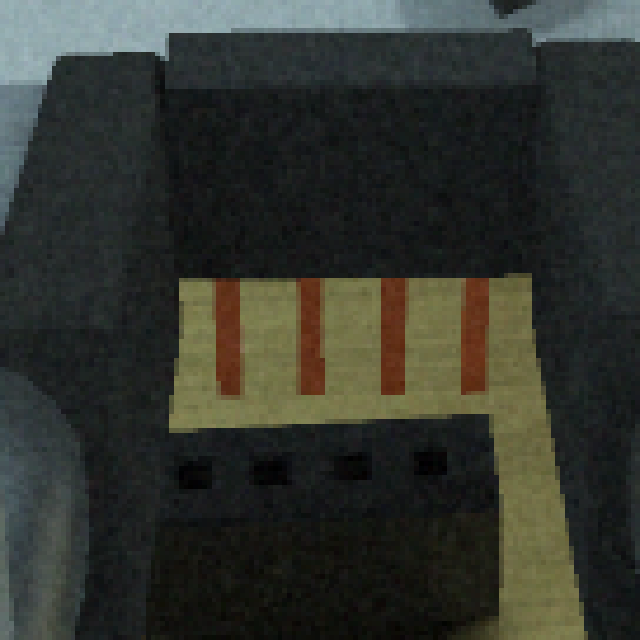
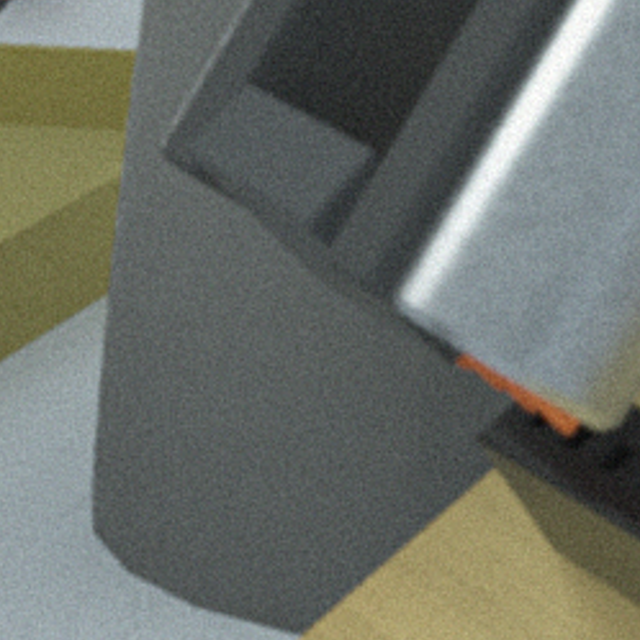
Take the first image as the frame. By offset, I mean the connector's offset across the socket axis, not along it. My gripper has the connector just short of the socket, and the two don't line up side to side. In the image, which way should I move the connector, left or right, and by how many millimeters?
Left, 2.7 mm
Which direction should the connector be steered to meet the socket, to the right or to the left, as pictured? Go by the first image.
It should be steered to the left.
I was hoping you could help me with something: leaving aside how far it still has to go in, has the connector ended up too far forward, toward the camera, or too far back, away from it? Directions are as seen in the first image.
back
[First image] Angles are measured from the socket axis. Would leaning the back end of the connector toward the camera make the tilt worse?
No
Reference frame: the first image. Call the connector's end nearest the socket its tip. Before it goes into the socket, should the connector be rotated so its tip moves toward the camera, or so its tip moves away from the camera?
It should be rotated so its tip moves away from the camera.
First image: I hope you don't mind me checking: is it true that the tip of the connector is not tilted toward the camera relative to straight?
No
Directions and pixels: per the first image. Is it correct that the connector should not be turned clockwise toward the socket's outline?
Yes
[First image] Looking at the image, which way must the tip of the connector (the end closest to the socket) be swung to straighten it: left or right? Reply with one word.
right
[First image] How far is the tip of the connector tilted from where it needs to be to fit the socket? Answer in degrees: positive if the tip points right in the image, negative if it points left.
-2°
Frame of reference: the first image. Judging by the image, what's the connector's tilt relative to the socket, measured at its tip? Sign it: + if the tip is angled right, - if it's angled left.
-2°
